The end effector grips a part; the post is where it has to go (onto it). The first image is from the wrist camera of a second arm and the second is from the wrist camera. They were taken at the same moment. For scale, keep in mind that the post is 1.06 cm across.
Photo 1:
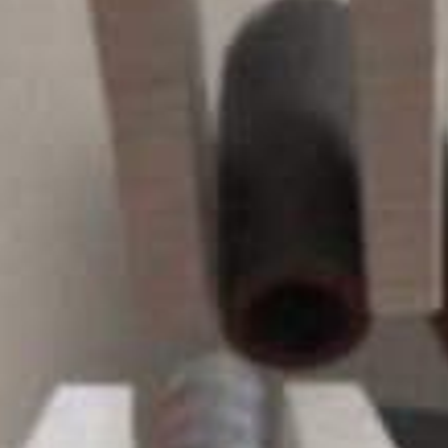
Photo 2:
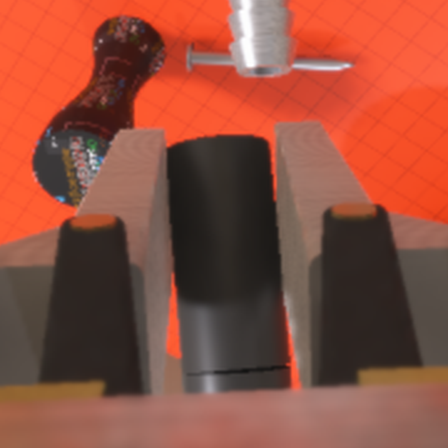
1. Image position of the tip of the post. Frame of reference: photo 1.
(216, 382)
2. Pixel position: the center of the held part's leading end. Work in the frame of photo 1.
(296, 319)
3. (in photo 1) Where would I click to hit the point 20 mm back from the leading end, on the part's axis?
(289, 194)
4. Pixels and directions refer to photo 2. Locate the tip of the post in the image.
(265, 71)
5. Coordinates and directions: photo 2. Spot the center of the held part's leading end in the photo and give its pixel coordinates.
(217, 145)
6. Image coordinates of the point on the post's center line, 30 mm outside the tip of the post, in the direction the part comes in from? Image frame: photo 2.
(277, 266)
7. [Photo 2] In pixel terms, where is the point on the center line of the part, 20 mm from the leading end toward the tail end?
(228, 275)
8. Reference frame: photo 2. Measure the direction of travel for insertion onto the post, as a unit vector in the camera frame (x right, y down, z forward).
[-0.06, -0.99, 0.15]
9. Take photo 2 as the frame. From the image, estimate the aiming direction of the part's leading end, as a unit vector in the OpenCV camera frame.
[-0.09, -0.98, 0.18]
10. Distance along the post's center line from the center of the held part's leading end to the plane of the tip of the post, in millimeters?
11 mm
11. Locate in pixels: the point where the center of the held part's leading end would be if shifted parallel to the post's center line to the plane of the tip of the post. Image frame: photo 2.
(213, 77)
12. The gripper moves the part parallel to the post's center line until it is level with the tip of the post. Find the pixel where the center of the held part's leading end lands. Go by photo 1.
(297, 391)
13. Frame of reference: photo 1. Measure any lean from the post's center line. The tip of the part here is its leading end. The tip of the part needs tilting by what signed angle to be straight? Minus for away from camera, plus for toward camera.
+2°
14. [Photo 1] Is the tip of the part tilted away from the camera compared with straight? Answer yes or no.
yes
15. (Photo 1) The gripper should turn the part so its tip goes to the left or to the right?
So the tip goes to the left.
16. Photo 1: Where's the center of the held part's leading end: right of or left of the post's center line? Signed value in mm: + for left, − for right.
-8
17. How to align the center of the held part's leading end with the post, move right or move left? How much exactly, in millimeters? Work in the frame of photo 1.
8 mm left
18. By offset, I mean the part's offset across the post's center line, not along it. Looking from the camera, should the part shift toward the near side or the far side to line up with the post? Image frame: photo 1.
Near side
